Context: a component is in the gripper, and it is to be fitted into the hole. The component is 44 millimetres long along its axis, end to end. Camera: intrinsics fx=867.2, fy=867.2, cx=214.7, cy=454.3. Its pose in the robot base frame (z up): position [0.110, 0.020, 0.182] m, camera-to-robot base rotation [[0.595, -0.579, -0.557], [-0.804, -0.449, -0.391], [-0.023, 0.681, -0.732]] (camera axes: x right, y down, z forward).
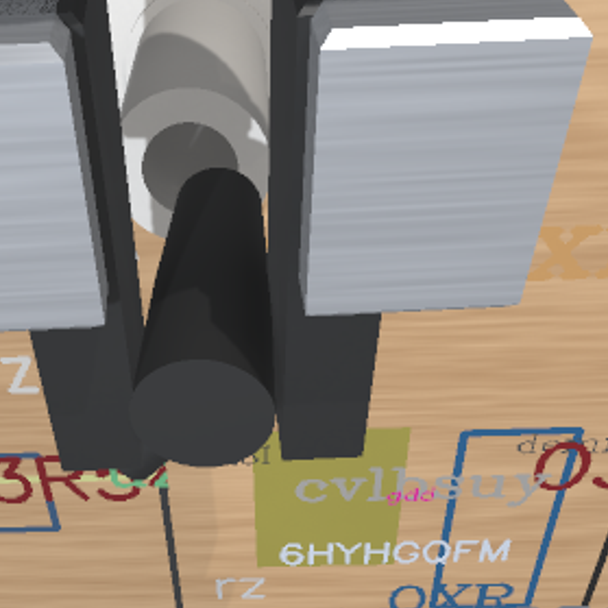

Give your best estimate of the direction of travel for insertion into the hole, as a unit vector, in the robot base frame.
[0.00, 0.00, -1.00]
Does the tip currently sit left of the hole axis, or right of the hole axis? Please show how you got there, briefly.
Tip at [219, 207], hole at [190, 170]
Gap along the axis ≈ 15.3 mm
Pushed straight in, it lands at [221, 161]
Its miss has a component of 30.2 px right
Scale that way ≈ 6.34 px/mm
Offset = 30.2 / 6.34 = 4.8 mm
Final answer: right
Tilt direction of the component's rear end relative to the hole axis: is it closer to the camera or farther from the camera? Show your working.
Tip at [219, 207]
30 mm back along its center line: [208, 335]
If it were straight, that would be at [214, 326]
The difference has a component of 9.5 px farther from the camera
At about 6.94 px/mm, that's 9.5 / 6.94 = 1.4 mm
Its rear end leans asin(1.4 / 30) = 3° that way, so its tip points closer to the camera
Final answer: farther
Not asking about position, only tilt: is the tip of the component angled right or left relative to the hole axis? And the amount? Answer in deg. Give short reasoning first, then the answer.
Tip at [219, 207]
30 mm back along its center line: [208, 335]
If it were straight, that would be at [214, 326]
The difference has a component of 4.5 px left
At about 8.36 px/mm, that's 4.5 / 8.36 = 0.5 mm
Its rear end leans asin(0.5 / 30) = 1° that way, so its tip points right
Final answer: 1 degree right
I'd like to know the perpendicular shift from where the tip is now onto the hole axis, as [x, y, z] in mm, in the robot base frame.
[-4.1, 3.1, 0.0]
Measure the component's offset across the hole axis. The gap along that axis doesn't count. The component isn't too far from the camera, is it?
No, it isn't.
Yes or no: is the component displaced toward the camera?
Yes
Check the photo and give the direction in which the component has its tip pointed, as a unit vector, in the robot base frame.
[0.05, 0.01, -1.00]
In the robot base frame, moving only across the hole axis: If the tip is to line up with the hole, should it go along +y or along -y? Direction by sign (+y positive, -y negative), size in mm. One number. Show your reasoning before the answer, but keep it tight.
Move right ≈ -4.8 mm, along [0.53, -0.85, 0.00]
Move farther from the camera ≈ 1.8 mm, along [-0.85, -0.53, 0.00]
y: -4.8 × -0.85 + 1.8 × -0.53 = 3.1 mm
Final answer: 3.1
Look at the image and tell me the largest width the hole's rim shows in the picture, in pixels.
97
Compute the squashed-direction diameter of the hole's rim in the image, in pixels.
92
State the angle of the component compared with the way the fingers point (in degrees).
89
